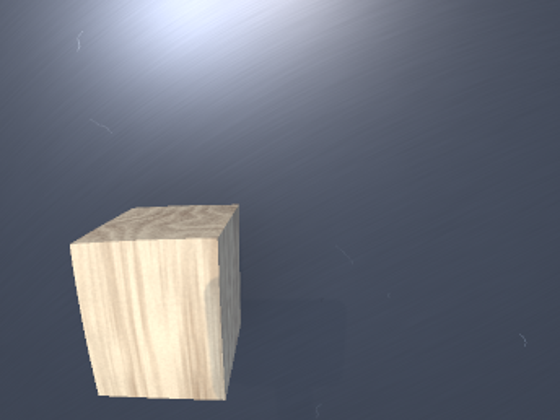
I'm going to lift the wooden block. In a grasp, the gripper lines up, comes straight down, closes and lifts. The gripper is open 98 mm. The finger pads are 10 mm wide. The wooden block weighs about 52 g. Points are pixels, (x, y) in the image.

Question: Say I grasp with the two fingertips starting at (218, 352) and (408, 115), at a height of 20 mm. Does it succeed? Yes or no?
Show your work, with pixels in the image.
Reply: Way in: a finger hits the wooden block at (192, 397).
Answer: No
